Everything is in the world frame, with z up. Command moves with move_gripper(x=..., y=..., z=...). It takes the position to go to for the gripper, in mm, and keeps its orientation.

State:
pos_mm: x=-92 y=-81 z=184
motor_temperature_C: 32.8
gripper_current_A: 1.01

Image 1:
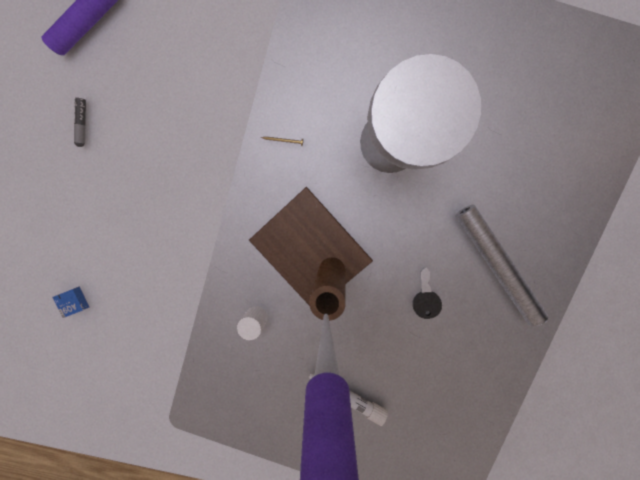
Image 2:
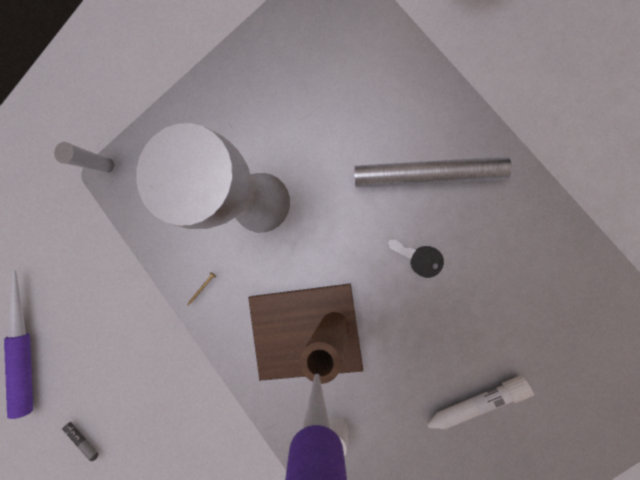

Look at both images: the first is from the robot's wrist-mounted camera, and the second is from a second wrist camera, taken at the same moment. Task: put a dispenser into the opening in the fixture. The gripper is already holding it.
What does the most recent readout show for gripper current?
1.01 A
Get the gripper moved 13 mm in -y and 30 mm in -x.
move_gripper(x=-122, y=-94, z=184)
